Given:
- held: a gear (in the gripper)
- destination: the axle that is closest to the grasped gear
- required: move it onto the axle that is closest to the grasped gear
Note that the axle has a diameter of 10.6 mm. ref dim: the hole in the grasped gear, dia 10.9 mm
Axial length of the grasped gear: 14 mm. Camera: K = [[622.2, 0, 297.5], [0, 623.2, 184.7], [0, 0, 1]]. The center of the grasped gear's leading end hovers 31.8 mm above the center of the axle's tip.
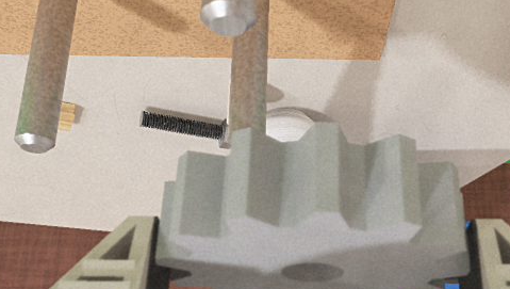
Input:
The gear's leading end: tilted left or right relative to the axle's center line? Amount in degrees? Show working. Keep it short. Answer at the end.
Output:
Leading end at [312, 198]
10 mm back along its center line: [312, 250]
If it were straight, that would be at [313, 252]
The difference has a component of 1.0 px left
At about 5.68 px/mm, that's 1.0 / 5.68 = 0.2 mm
Its back end leans asin(0.2 / 10) = 1° that way, so its leading end points right
Answer: right, 1°
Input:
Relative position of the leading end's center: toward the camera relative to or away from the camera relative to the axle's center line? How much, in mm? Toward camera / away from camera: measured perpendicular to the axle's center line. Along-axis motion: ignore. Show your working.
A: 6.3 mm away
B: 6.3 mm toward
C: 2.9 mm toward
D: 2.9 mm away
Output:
Leading end at [312, 198], axle at [227, 26]
Gap along the axis ≈ 31.8 mm
Pushed straight on, it lands at [312, 48]
Its miss has a component of 18.7 px away from the camera
Scale that way ≈ 2.95 px/mm
Offset = 18.7 / 2.95 = 6.3 mm
Answer: A
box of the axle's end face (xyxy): [209, 15, 245, 36]
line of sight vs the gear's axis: 66°
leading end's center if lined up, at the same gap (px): [219, 184]
